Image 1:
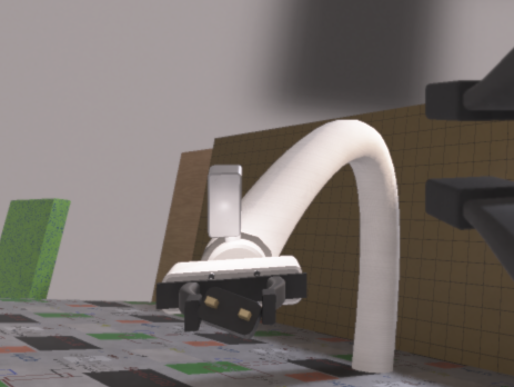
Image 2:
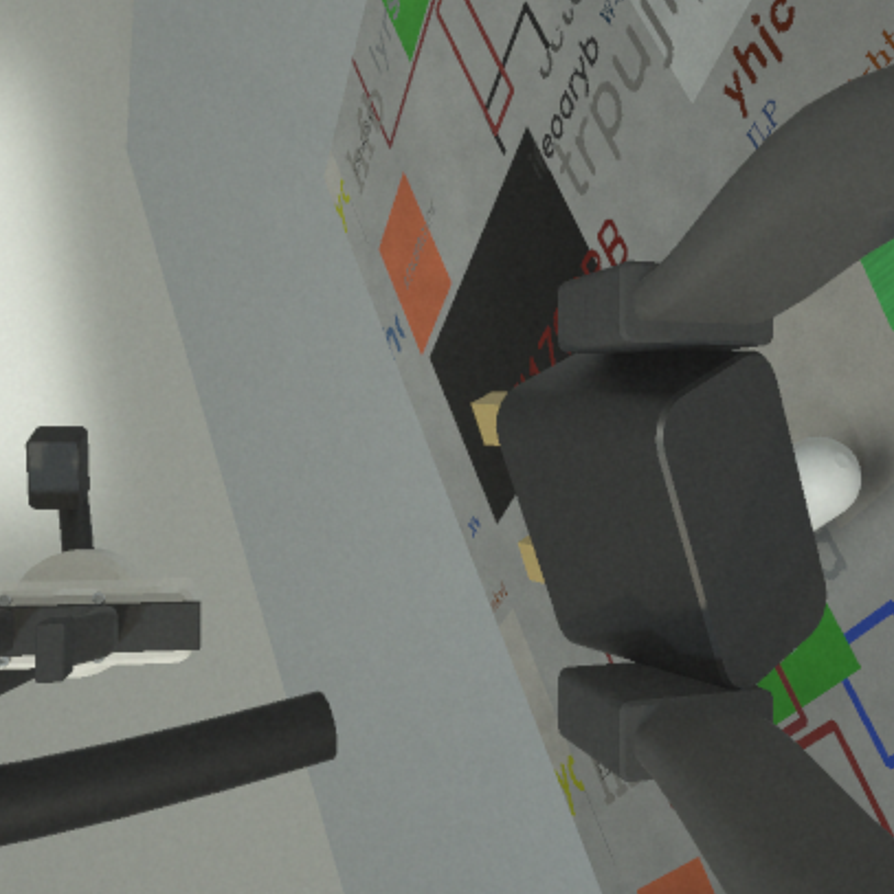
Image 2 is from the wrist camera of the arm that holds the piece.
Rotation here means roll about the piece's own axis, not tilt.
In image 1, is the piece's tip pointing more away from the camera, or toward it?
toward
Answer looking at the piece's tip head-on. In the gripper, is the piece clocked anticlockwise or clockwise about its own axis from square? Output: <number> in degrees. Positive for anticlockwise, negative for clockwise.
-25
